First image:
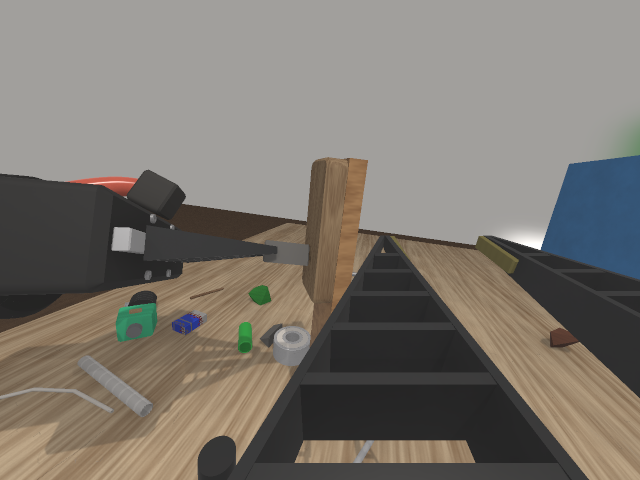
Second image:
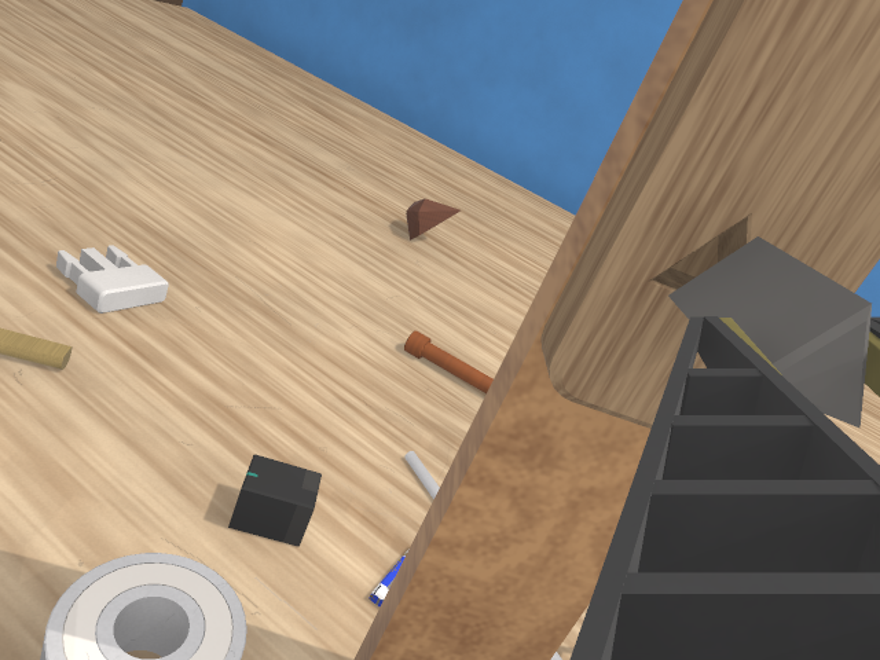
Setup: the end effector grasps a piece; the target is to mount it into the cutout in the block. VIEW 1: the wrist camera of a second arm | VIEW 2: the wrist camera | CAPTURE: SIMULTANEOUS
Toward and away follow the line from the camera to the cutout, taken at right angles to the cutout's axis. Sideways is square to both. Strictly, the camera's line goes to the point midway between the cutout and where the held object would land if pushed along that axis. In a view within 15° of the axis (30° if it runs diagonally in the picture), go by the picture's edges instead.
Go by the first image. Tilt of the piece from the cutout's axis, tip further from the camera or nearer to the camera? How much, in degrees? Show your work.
If it were straight, the piece would be seen about 76° from end-on
It's seen about 77° from end-on
Its rear end leans 77 - 76 = 1° further from the camera, so its tip points nearer to the camera
Answer: Nearer, 1°
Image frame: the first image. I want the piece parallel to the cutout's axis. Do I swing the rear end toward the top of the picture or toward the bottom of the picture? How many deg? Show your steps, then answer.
Tip at (307, 256)
20 mm back along its center line: (279, 253)
If it were straight, that would be at (278, 256)
The difference has a component of 2.9 px toward the top of the picture
At about 1.49 px/mm, that's 2.9 / 1.49 = 1.9 mm
Its rear end leans asin(1.9 / 20) = 5° that way, so its tip points toward the bottom of the picture
Answer: Down, 5°
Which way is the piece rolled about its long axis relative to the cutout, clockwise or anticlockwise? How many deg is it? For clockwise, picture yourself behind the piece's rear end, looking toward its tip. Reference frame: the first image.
Clockwise, 1°
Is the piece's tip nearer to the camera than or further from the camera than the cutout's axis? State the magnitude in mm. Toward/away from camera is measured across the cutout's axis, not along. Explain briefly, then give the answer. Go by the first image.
The first image: tip at (307, 256), cutout at (308, 253)
The second image: tip at (724, 287), cutout at (714, 272)
Let g be the gap along the axis, d the offset away from the first image's camera, and s the offset downward in the first image
s ≈ 1.8 mm
In the first image it looks 0.7 mm out along the axis: 0.97 g + 0.25 d = 0.7
In the second image it looks 2.5 mm out along the axis: 0.51 g - 0.65 d + 0.57 s = 2.5
Solving: g = 1.1 mm, d = -1.4 mm
Answer: Nearer, 1.4 mm
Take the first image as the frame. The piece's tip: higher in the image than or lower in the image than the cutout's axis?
Lower
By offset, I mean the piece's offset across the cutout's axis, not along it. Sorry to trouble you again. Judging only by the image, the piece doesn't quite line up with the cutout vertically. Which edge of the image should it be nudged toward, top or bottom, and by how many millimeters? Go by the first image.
Top, 1.8 mm
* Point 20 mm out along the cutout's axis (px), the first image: (280, 253)
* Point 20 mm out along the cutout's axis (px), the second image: (773, 335)
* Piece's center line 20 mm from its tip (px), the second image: (785, 338)
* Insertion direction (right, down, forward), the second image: [0.01, -0.45, 0.89]
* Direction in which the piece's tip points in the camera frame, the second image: [0.03, -0.36, 0.93]
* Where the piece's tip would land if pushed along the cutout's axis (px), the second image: (722, 284)
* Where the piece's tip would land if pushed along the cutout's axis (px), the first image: (309, 256)
